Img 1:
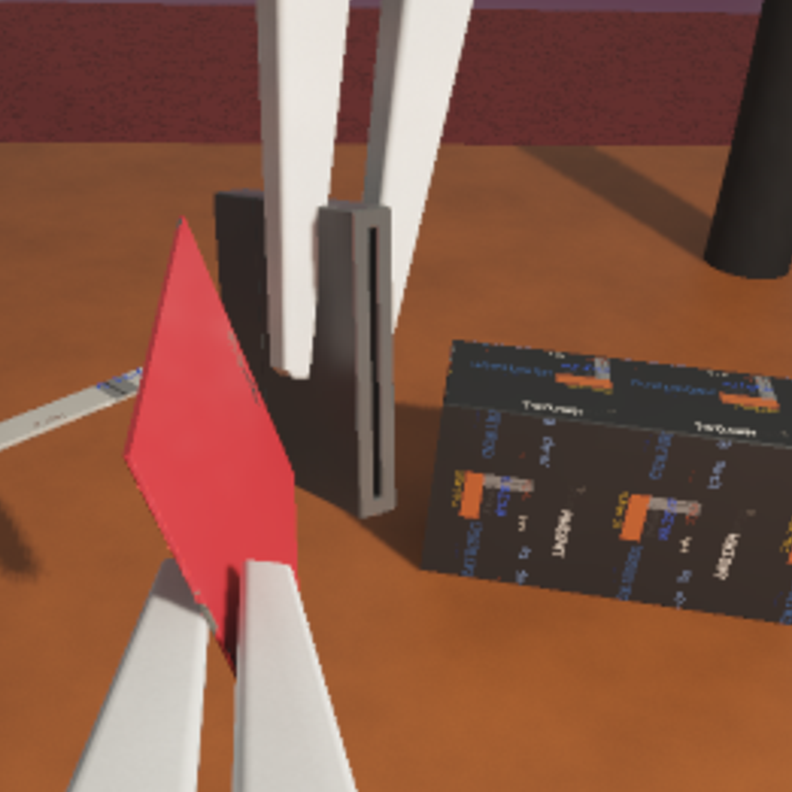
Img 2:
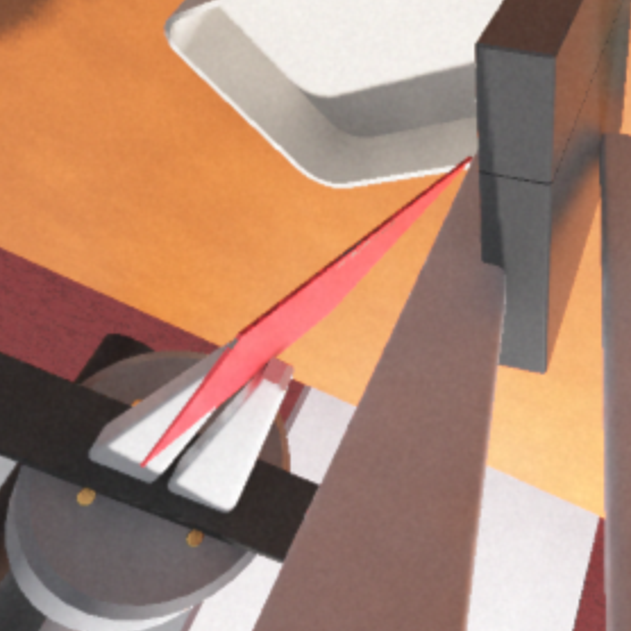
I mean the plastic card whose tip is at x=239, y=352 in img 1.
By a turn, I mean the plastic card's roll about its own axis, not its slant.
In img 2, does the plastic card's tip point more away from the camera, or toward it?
Toward
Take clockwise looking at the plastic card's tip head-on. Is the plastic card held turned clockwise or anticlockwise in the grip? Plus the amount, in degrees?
Clockwise, 24.6°
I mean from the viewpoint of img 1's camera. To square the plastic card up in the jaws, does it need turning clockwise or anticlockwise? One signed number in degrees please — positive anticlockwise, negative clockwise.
-24.6
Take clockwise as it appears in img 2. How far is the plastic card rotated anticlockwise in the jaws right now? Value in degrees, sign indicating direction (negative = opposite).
-24.6
